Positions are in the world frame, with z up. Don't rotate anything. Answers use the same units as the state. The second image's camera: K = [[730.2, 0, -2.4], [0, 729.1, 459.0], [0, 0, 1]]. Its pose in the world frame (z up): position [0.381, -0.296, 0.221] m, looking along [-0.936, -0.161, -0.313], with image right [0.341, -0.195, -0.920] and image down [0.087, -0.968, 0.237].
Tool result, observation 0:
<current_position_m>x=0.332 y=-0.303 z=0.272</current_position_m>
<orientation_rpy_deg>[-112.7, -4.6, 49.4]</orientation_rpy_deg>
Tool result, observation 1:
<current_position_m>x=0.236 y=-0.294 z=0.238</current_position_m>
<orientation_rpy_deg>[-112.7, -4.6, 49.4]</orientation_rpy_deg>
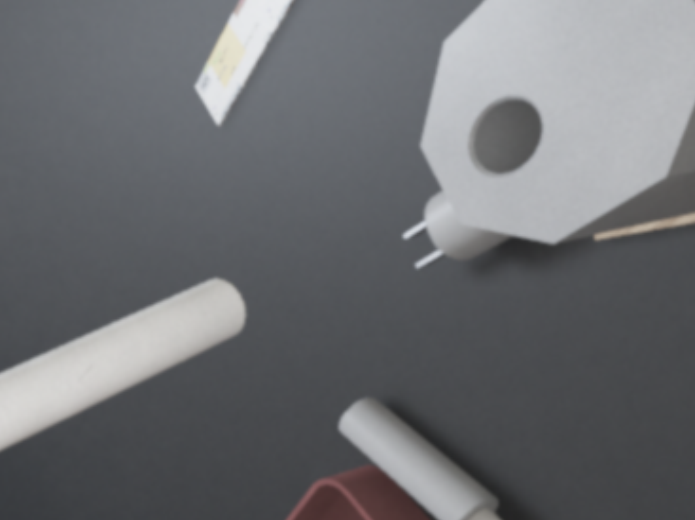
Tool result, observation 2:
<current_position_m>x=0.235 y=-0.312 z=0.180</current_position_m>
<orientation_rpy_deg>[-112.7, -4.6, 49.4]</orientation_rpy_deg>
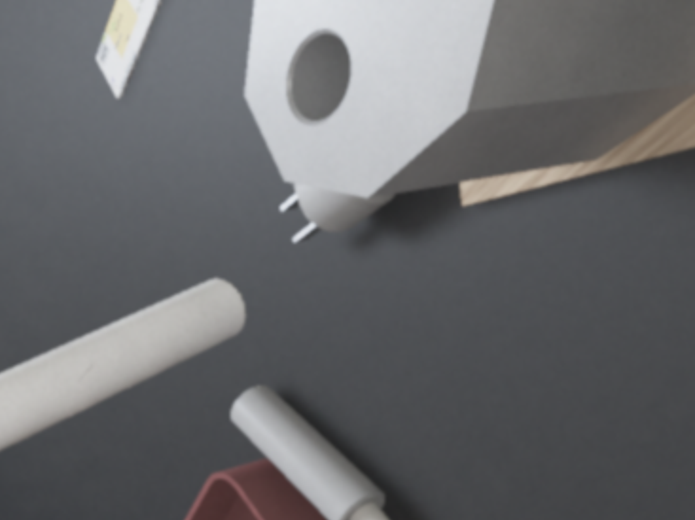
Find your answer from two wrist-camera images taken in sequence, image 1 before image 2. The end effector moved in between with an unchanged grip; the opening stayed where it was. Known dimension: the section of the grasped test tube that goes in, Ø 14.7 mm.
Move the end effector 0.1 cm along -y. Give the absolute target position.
x=0.235 y=-0.313 z=0.180
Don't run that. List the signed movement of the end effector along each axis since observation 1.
x=-0.001 y=-0.018 z=-0.058
